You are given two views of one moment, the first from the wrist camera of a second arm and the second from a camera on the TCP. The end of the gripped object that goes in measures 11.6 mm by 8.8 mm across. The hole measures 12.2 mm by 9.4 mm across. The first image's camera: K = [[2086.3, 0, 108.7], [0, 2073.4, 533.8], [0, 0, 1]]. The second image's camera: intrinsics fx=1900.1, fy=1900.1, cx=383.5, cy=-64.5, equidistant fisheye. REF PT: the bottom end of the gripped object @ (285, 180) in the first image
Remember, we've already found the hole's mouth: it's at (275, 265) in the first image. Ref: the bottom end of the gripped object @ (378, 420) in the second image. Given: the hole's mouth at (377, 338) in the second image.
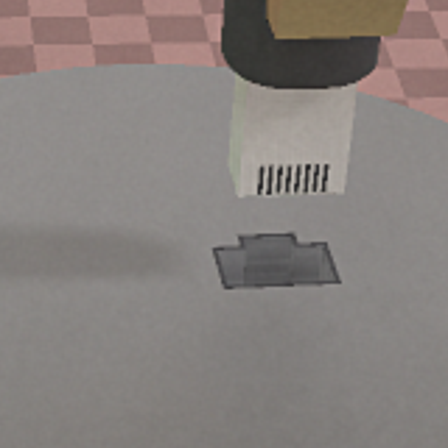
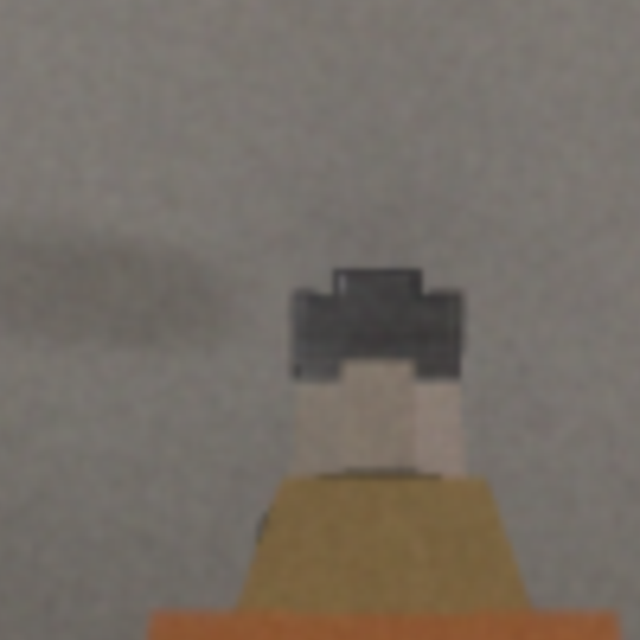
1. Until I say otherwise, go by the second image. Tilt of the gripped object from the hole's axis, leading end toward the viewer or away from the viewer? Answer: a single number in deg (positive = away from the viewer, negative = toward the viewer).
0

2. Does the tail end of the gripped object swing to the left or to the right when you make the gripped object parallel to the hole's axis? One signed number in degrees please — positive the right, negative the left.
0
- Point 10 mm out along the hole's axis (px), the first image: (283, 189)
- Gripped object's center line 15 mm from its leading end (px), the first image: (298, 57)
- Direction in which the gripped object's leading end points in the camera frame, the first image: [-0.03, 0.75, 0.66]
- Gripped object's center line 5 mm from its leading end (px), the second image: (378, 461)
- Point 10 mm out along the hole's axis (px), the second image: (376, 411)
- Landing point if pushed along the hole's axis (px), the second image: (378, 338)
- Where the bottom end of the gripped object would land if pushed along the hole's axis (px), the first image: (277, 265)
